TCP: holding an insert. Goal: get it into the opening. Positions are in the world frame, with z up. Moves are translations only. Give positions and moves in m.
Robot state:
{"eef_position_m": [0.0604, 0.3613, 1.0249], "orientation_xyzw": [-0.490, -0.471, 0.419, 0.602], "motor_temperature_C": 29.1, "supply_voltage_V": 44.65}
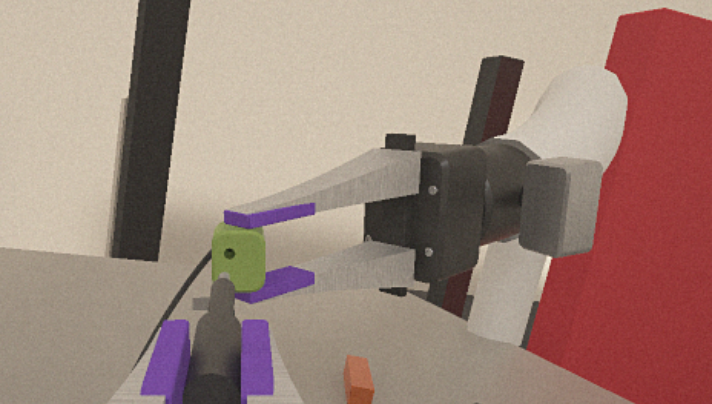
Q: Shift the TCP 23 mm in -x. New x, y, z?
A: [0.0374, 0.3613, 1.0249]
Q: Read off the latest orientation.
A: [-0.490, -0.471, 0.419, 0.602]
